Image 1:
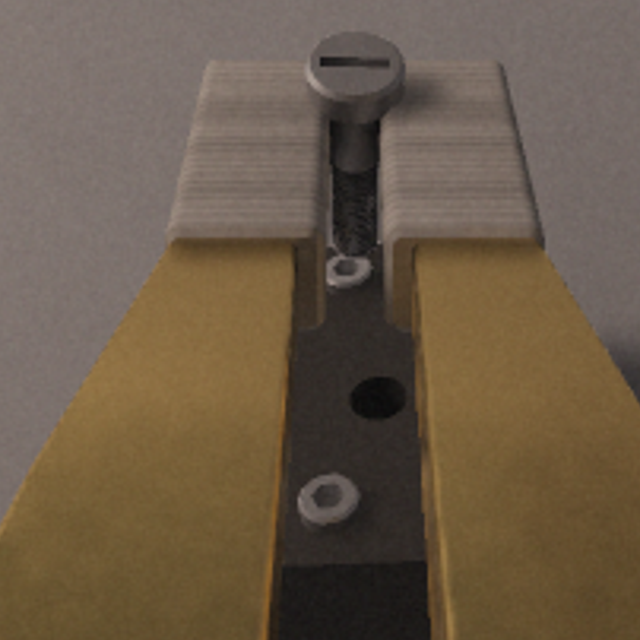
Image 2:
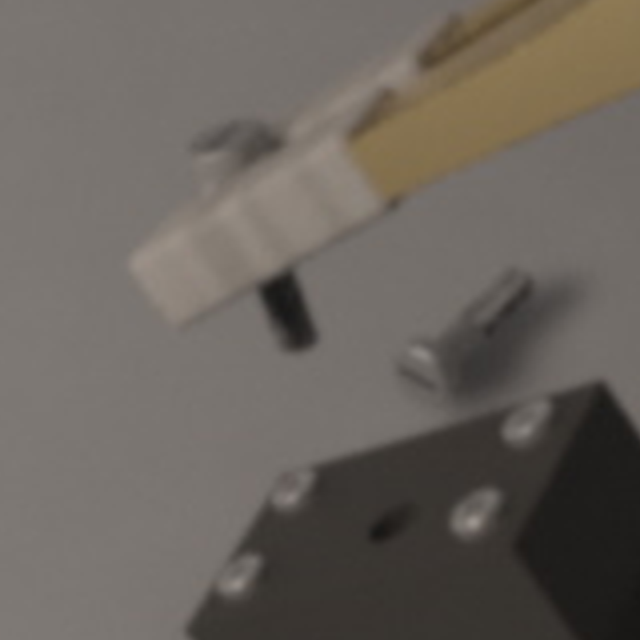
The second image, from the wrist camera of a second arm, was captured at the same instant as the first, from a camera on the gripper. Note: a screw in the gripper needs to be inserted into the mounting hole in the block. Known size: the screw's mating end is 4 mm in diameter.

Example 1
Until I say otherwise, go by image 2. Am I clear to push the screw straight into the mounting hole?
Not yet. Tilt the screw's back end 14 degrees to the left and 4 degrees further from the camera, pivoting on its tip. Move the screw 3 mm to the left and 2 mm further from the camera. Then push it straight in.
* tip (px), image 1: [354, 241]
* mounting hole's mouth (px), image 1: [378, 397]
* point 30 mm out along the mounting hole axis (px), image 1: [341, 125]
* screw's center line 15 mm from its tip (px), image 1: [354, 116]
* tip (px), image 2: [299, 345]
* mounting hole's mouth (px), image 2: [392, 522]
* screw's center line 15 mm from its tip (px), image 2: [245, 197]
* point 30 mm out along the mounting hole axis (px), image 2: [213, 276]
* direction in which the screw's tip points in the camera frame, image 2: [0.37, 0.81, 0.46]
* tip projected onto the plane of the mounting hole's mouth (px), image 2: [420, 513]
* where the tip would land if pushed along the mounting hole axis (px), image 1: [380, 424]
